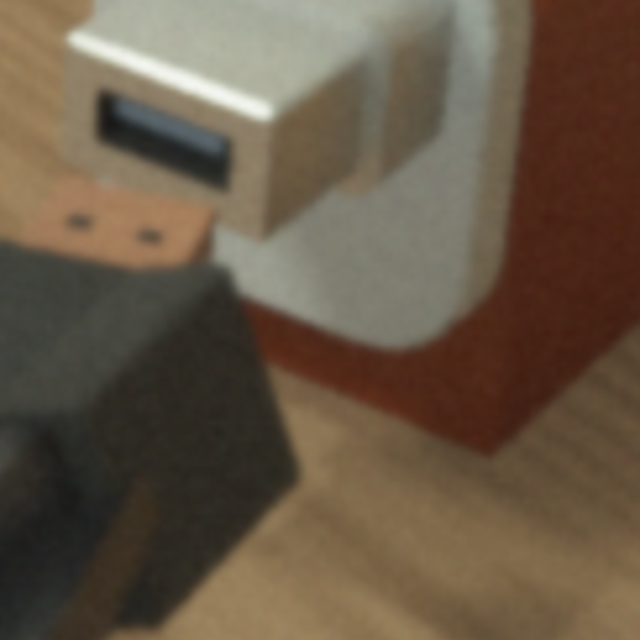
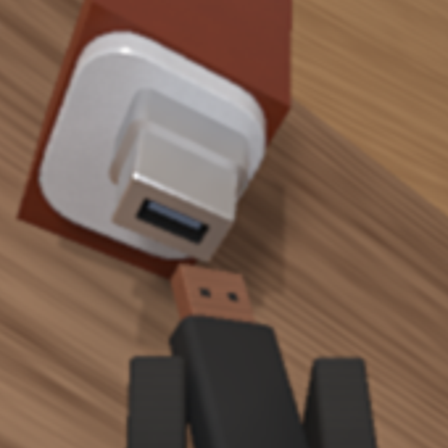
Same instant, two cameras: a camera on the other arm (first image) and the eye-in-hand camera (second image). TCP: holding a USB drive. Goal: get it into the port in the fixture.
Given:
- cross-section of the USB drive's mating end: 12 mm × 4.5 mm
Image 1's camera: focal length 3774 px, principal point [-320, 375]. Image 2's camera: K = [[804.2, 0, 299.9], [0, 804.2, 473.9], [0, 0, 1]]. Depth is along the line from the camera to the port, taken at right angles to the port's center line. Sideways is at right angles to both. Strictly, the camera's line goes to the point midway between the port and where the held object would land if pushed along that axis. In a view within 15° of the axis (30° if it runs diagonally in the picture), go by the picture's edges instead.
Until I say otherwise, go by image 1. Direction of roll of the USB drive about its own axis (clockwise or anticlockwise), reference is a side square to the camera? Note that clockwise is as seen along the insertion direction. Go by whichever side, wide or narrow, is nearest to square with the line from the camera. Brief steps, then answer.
Across its leading end, its midline runs from [60, 199] to [216, 231]
Square to the camera, that would run from [67, 173] to [208, 257]
So it's rolled about 23° anticlockwise
So: anticlockwise
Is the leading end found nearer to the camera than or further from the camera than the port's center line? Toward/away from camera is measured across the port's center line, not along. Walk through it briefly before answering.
Image 1: leading end at [137, 215], port at [162, 140]
Image 2: leading end at [206, 277], port at [172, 222]
Let g be the gap along the axis, d the offset away from image 1's camera, and s the offset downward in image 1
s ≈ 3.4 mm
In image 1 it looks 4.7 mm out along the axis: 0.7 g + 0.71 d - 0.01 s = 4.7
In image 2 it looks 6.8 mm across the axis (right is positive): -0.84 d + 0.54 s = 6.8
Solving: g = 12.8 mm, d = -5.9 mm
So: nearer
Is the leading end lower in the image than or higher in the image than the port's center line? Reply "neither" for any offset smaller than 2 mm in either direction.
lower
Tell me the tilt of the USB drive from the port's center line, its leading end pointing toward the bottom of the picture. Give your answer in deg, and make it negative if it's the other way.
-13
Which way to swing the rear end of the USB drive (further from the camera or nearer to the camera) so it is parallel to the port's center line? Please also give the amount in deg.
11° further
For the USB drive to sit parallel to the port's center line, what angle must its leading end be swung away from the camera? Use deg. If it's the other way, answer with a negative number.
-11
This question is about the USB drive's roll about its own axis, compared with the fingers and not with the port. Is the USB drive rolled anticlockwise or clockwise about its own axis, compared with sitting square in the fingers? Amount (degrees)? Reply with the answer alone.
25° clockwise
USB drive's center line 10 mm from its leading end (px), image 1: [94, 286]
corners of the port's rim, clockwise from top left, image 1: [96, 84], [234, 139], [230, 196], [93, 141]
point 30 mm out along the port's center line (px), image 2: [157, 347]
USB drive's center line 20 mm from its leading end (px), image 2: [232, 373]
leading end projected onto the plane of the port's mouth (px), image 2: [210, 227]
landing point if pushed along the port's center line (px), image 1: [234, 142]
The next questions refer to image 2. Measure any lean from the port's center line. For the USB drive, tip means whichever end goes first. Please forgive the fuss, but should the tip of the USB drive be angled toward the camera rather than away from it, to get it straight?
No
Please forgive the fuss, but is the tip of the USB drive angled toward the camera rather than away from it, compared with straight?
Yes
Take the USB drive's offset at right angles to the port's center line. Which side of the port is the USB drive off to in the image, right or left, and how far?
Right, 6.8 mm
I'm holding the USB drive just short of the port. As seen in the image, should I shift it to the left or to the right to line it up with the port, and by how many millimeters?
To the left, 6.8 mm
